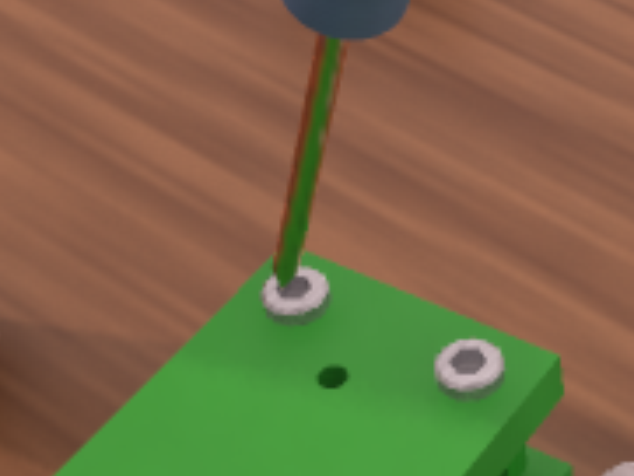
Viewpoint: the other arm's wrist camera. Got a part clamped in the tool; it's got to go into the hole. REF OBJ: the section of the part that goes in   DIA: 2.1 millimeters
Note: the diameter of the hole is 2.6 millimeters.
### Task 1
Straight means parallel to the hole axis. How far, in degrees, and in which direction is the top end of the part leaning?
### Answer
12° to the right
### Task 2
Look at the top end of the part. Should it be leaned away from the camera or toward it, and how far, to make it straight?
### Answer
Away from the camera, 20 degrees
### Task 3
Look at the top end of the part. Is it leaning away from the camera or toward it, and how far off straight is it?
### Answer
Toward the camera, 20 degrees
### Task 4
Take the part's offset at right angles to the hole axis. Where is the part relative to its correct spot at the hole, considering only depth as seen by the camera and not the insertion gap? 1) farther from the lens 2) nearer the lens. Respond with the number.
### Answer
1
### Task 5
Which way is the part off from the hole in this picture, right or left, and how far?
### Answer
Left, 2.2 mm
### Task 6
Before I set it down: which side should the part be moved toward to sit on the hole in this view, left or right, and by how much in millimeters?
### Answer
Right, 2.2 millimeters
